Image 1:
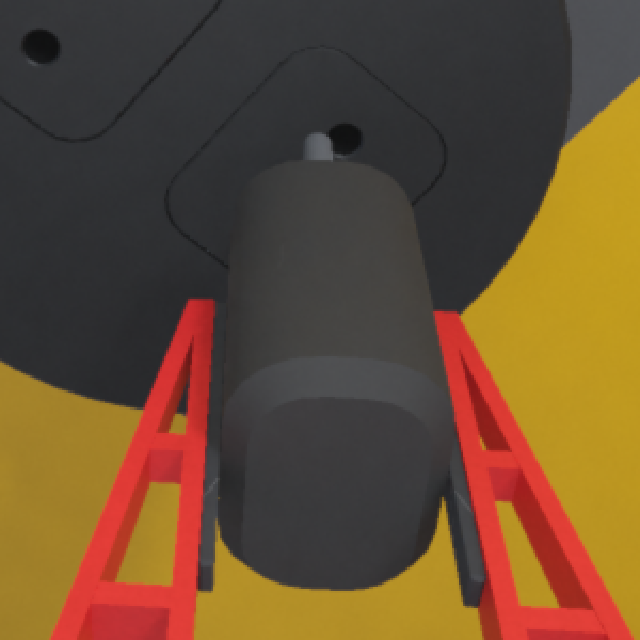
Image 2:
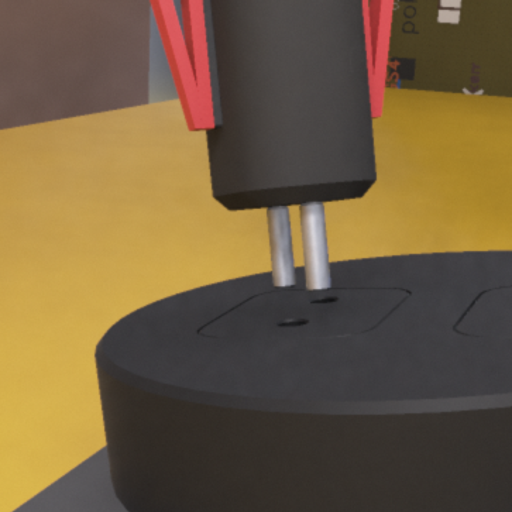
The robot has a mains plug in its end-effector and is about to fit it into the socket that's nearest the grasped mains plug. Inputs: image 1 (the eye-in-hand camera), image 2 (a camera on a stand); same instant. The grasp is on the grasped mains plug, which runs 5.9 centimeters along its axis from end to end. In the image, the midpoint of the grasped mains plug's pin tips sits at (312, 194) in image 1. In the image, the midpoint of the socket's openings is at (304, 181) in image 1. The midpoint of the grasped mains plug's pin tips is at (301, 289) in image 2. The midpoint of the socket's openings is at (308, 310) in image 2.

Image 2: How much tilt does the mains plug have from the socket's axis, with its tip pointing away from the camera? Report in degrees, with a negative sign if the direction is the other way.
-7
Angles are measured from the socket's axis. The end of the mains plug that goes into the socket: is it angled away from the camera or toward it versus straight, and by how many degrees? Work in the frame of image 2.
Toward the camera, 7°
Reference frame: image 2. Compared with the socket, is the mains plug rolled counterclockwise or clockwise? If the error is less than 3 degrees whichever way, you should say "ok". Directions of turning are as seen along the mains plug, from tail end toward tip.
counterclockwise
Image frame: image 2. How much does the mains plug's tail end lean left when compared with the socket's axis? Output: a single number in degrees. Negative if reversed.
1
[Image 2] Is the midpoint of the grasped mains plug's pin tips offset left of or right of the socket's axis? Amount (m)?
left, 0.0010 m
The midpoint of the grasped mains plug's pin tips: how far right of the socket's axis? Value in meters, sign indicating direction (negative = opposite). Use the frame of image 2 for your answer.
-0.0010
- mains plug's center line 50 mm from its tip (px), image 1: (329, 436)
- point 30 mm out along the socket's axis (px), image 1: (320, 281)
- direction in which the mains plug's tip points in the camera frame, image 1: [0.04, -0.50, 0.87]
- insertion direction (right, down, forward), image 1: [0.01, -0.39, 0.92]
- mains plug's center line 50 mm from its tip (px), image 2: (275, 12)
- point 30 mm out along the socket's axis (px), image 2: (295, 148)
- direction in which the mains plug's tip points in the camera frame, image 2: [0.09, 0.99, 0.14]
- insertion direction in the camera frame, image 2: [0.08, 0.96, 0.26]
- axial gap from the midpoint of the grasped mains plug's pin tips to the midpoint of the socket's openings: 0.0042 m
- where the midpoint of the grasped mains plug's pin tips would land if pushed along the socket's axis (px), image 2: (303, 311)
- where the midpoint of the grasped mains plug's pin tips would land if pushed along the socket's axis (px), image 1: (310, 182)
